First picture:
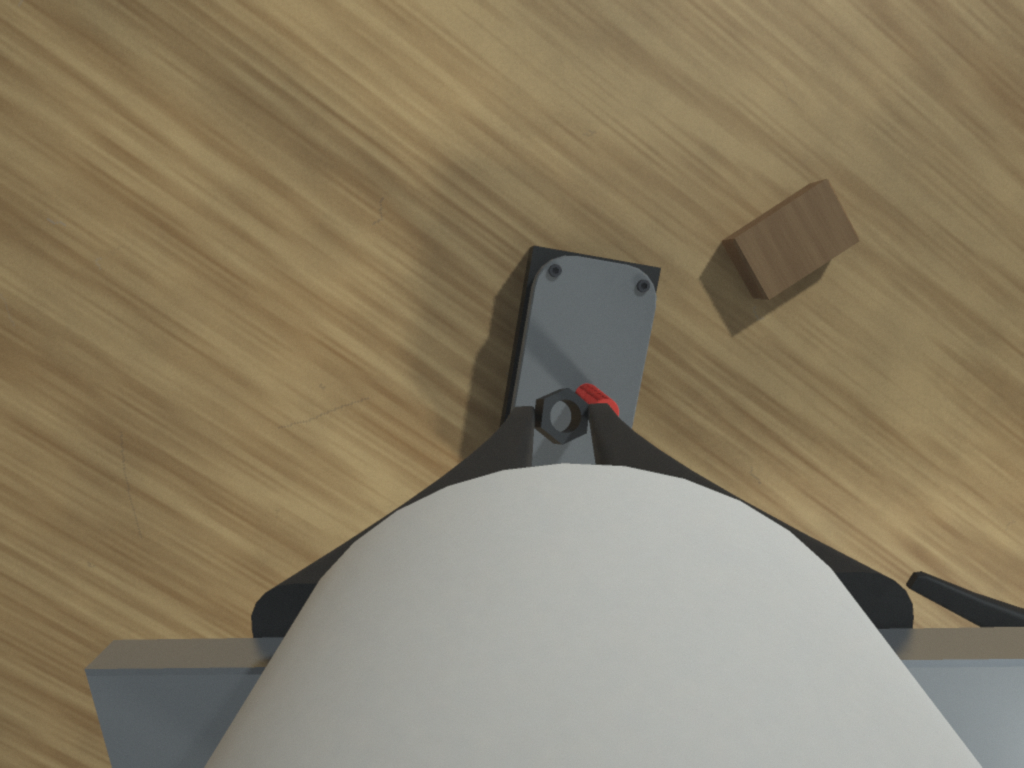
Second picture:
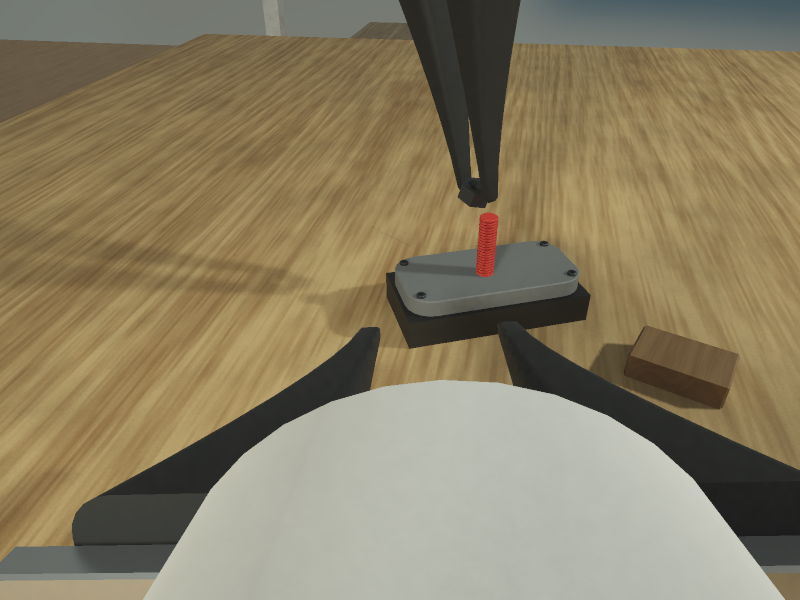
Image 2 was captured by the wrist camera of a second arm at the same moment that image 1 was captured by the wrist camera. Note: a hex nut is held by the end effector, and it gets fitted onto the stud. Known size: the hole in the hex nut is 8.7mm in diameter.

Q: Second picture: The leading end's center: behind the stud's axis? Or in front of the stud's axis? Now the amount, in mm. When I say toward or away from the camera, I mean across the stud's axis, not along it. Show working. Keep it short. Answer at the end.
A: The second picture: leading end at [472, 199], stud at [489, 216]
The first picture: leading end at [556, 416], stud at [605, 412]
Let g be the gap along the axis, d the offset away from the second picture's camera, and s the offset to the right in the second picture
s ≈ -7.6 mm
In the second picture it looks 6.9 mm out along the axis: 0.9 g + 0.44 d + 0.01 s = 6.9
In the first picture it looks -8.9 mm out along the axis: 0.29 g - 0.94 d - 0.18 s = -8.9
Solving: g = 2.1 mm, d = 11.6 mm
Final answer: 11.6 mm behind
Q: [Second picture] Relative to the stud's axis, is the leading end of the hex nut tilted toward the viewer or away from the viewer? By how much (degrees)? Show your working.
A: If it were straight, the hex nut would be seen about 66° from end-on
It's seen about 61° from end-on
Its tail end leans 66 - 61 = 5° toward the viewer, so its leading end points away from the viewer
Final answer: 5 deg away
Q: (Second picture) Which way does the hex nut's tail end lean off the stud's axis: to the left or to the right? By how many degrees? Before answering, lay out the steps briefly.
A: Leading end at [472, 199]
10 mm back along its center line: [480, 179]
If it were straight, that would be at [474, 177]
The difference has a component of 6.9 px to the right
At about 2.39 px/mm, that's 6.9 / 2.39 = 2.9 mm
Its tail end leans asin(2.9 / 10) = 17° that way, so its leading end points to the left
Final answer: 17 deg right
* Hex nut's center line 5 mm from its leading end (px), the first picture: [563, 416]
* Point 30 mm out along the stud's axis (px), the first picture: [633, 439]
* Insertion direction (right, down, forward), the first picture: [-0.07, -0.16, 0.98]
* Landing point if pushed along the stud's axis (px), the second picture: [472, 203]
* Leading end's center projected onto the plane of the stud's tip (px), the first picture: [555, 414]
